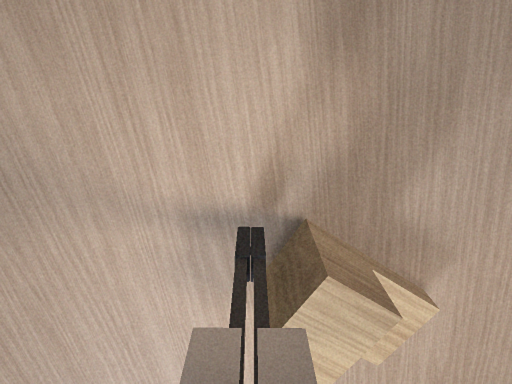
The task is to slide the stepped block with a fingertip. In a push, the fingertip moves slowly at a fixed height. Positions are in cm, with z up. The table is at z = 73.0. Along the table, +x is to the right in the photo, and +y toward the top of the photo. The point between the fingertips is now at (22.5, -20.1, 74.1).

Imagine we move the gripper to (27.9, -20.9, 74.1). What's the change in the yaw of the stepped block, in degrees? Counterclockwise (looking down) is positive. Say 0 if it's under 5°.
-37

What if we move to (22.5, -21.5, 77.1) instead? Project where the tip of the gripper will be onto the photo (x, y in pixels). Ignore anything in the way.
(250, 300)
